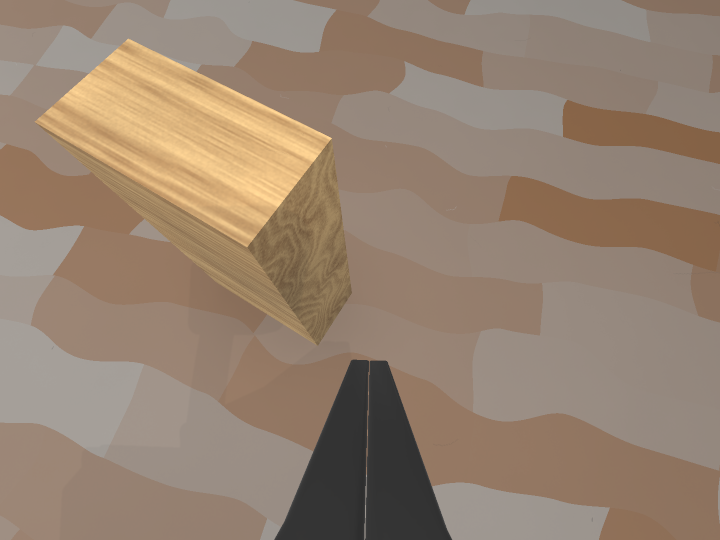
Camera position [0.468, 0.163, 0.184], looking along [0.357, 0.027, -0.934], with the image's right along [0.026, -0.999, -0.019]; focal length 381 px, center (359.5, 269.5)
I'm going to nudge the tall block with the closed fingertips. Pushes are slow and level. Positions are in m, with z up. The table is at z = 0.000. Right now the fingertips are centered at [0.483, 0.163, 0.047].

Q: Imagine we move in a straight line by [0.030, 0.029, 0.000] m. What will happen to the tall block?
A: It slides along with almost no turn.

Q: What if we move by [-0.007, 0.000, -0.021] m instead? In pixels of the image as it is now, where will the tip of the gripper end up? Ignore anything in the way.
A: [368, 395]

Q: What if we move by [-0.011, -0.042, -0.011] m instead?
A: [483, 408]

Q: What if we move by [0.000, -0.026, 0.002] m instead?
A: [445, 373]

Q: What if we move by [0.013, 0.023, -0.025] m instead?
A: [314, 345]

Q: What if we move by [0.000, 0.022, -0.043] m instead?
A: [319, 381]

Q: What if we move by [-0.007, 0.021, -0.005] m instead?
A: [308, 393]

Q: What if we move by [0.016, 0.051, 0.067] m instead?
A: [120, 247]
